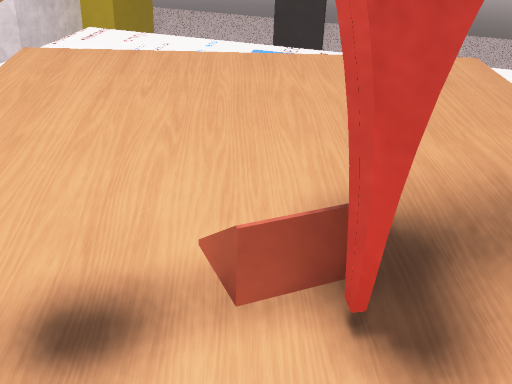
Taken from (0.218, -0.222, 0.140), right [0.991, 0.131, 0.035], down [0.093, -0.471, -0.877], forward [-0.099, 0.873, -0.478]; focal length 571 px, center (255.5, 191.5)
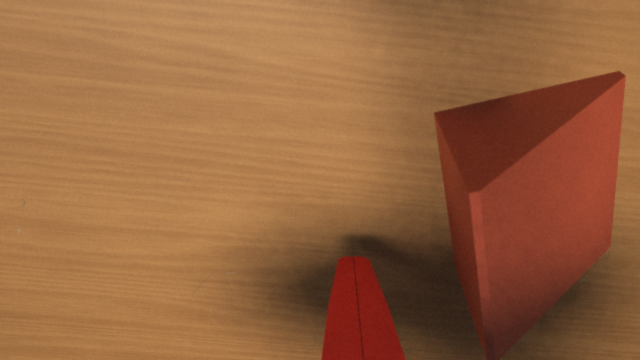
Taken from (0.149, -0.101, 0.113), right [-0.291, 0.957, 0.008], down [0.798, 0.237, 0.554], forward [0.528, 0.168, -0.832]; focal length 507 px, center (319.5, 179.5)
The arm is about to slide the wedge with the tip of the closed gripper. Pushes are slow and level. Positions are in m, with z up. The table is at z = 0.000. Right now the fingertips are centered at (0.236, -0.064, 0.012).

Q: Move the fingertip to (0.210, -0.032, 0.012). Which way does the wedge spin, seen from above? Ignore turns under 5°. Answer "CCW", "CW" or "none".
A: none
